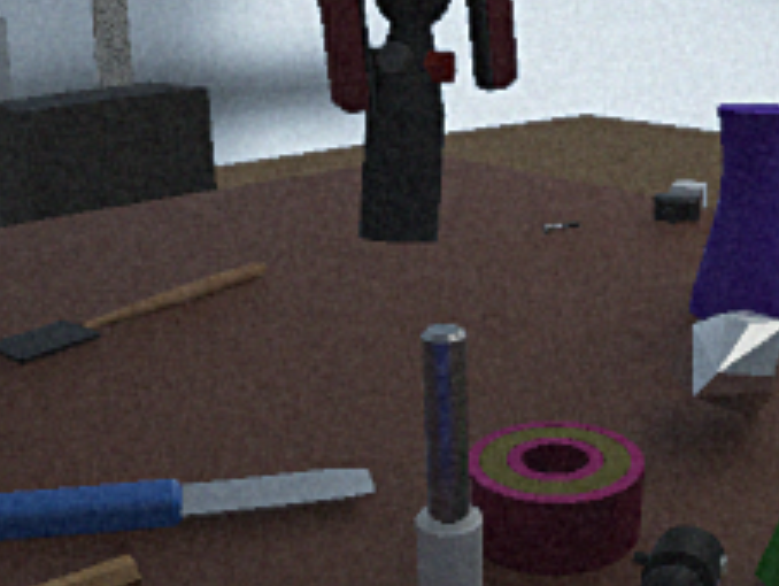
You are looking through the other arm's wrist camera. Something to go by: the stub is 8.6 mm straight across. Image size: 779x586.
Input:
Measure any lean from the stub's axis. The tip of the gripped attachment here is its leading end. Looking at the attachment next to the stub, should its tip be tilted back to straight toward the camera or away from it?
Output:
Its tip should be tilted back away from the camera.
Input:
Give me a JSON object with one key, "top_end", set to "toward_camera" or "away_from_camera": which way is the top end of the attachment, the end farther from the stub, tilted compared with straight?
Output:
{"top_end": "away_from_camera"}
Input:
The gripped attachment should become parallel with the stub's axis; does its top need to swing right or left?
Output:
left
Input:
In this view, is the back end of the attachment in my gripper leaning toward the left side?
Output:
No
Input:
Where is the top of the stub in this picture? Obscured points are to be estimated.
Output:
(443, 329)
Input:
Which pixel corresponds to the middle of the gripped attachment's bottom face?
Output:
(398, 239)
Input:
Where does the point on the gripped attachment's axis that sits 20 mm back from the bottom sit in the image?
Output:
(404, 131)
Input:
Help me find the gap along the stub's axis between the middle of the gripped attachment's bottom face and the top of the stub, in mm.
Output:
17.1 mm
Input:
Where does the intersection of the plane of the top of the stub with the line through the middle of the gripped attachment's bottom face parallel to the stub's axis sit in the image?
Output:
(402, 327)
